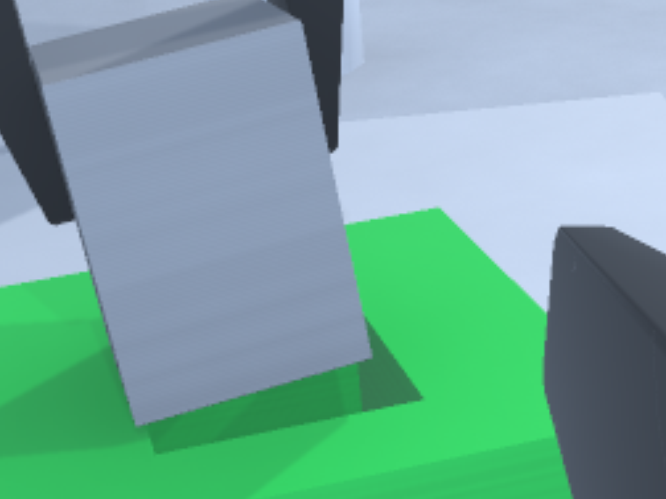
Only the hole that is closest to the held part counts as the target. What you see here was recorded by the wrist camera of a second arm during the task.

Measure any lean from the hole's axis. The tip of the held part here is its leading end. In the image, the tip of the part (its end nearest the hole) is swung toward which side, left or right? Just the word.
right

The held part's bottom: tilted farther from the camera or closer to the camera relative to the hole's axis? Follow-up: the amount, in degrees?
3° closer

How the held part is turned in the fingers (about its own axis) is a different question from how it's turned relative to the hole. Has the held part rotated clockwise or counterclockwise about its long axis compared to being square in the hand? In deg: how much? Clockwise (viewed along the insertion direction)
2° counterclockwise

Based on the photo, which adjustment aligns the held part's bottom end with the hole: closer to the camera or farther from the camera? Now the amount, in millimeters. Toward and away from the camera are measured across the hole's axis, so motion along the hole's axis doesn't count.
1.2 mm closer

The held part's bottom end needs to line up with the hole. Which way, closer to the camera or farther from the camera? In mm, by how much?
1.2 mm closer

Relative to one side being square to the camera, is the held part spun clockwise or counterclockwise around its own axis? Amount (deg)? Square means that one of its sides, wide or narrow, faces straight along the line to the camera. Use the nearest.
6° counterclockwise
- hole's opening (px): (262, 368)
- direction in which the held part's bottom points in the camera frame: [0.21, 0.92, 0.34]
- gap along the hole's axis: 3.0 mm
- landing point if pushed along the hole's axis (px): (235, 368)
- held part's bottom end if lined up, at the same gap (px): (260, 351)
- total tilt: 7°
